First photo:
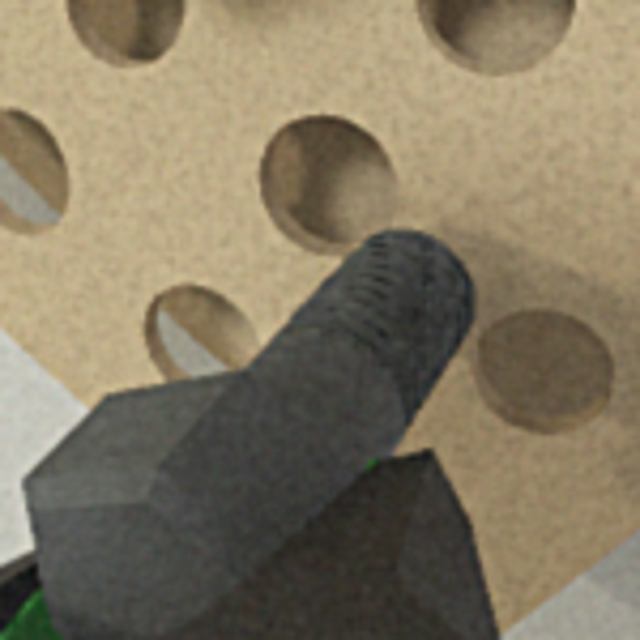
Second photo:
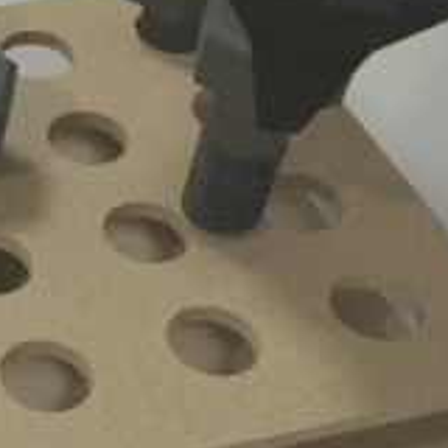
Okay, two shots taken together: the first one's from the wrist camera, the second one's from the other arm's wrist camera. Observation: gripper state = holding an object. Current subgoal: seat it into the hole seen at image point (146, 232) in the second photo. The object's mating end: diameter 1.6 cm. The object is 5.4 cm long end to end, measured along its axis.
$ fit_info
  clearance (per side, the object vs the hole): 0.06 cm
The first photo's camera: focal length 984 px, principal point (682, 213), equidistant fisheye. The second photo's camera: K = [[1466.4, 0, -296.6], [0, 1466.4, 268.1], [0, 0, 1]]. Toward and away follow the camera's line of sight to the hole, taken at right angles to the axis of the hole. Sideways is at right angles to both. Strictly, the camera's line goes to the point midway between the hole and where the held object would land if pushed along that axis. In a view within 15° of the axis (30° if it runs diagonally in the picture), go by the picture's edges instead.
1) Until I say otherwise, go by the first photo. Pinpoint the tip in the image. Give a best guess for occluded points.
(412, 289)
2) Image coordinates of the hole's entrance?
(327, 187)
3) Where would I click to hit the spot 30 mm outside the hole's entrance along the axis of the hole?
(218, 300)
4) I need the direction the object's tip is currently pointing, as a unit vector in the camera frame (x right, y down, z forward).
[0.10, -0.37, 0.92]
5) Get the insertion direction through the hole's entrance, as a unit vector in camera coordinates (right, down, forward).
[0.00, -0.35, 0.94]
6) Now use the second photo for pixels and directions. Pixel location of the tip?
(220, 207)
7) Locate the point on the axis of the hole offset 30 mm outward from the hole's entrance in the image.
(176, 118)
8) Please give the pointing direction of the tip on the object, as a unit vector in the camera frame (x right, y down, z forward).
[0.07, 0.60, 0.80]
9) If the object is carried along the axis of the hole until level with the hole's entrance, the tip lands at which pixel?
(216, 220)
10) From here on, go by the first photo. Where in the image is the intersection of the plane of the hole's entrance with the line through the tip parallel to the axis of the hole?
(420, 276)
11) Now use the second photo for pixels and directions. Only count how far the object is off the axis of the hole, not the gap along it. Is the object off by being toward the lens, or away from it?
Away from the lens, 8 mm.
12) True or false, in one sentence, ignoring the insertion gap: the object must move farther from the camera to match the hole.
False, it must not move farther from the camera.
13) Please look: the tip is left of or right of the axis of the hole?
right
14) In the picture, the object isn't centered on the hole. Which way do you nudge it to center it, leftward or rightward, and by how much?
Leftward, 12 mm
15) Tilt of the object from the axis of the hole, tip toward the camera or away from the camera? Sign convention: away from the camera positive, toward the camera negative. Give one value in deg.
6
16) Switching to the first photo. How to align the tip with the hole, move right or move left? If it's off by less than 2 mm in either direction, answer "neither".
left
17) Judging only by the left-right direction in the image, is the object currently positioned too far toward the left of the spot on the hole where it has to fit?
No
